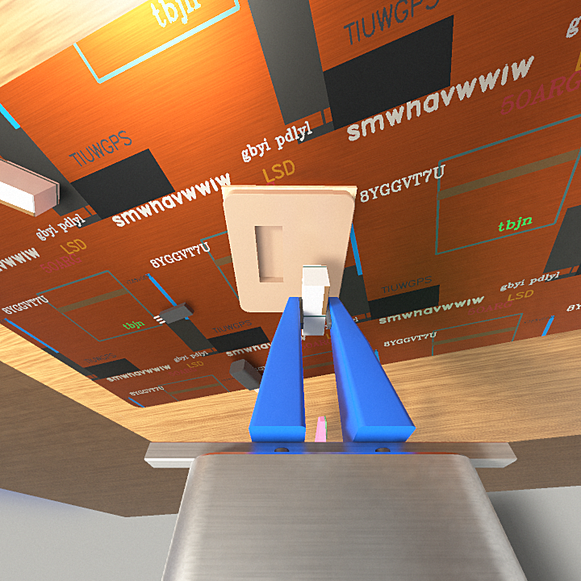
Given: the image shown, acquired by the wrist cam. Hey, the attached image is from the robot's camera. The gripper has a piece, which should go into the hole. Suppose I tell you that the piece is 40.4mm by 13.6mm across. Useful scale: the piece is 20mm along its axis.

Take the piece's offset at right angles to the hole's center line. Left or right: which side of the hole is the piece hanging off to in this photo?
right
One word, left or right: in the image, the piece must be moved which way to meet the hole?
left
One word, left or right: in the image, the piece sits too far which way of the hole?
right
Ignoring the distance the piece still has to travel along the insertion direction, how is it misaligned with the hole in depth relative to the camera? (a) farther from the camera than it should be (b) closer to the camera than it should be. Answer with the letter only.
a
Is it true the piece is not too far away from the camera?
No
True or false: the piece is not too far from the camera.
False
